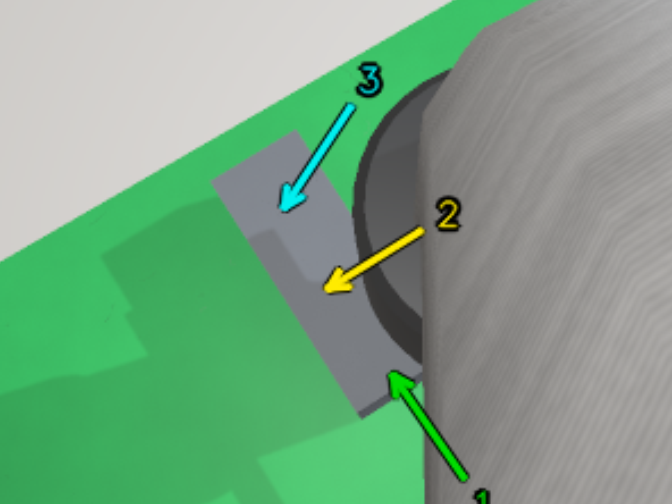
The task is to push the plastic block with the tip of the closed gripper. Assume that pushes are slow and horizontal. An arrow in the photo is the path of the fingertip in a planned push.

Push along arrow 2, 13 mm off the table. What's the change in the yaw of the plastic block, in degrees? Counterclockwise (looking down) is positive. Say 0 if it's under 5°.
0
